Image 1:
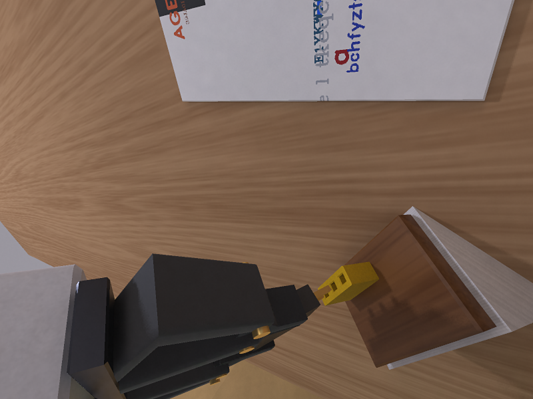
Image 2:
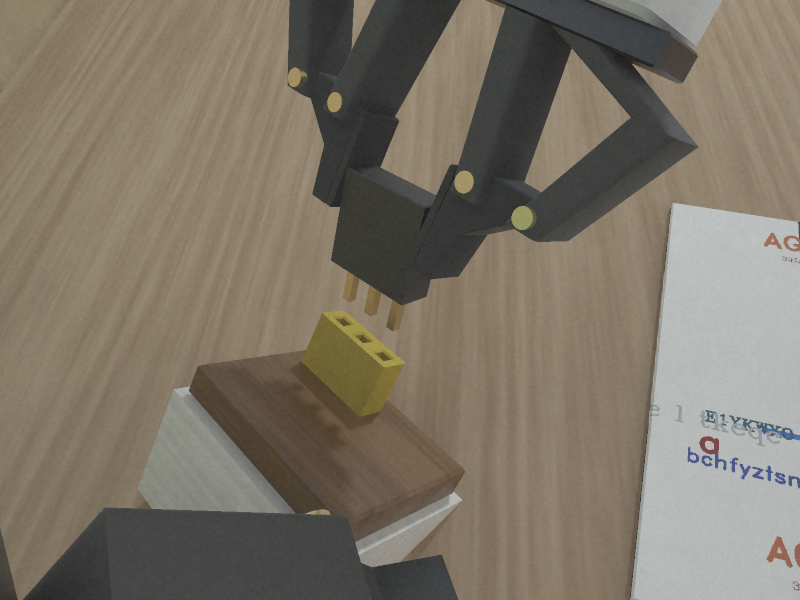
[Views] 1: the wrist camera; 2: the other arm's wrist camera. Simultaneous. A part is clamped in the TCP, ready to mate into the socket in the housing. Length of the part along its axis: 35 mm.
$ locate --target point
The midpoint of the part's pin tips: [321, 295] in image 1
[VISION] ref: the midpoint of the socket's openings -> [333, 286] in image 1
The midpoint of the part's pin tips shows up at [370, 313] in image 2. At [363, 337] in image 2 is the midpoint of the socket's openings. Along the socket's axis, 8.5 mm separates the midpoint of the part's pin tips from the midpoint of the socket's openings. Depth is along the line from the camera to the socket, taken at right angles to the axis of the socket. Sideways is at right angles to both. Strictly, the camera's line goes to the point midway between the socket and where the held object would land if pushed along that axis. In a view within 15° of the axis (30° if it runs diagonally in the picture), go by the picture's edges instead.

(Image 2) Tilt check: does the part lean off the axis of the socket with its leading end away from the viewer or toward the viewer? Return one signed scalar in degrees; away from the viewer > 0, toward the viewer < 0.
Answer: 7
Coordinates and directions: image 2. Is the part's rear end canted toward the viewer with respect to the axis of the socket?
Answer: yes
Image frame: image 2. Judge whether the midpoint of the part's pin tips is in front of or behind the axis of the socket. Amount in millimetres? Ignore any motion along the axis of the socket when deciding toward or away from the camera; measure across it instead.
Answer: in front, 3.1 mm
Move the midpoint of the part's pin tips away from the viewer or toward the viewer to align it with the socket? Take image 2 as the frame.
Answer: away
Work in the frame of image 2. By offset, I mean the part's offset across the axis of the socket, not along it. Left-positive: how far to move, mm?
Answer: -1.0 mm
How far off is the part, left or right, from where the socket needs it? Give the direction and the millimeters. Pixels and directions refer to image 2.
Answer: 1.0 mm left
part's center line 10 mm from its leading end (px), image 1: [304, 305]
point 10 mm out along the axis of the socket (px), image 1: [315, 290]
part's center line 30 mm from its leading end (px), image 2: [393, 204]
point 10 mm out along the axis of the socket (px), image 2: [377, 305]
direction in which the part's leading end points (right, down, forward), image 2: [-0.20, 0.86, 0.47]
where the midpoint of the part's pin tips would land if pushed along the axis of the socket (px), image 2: [357, 340]
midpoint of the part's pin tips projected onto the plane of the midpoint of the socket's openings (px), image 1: [337, 292]
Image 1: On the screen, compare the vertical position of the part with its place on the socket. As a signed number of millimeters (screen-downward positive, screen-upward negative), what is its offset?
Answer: +2.7 mm
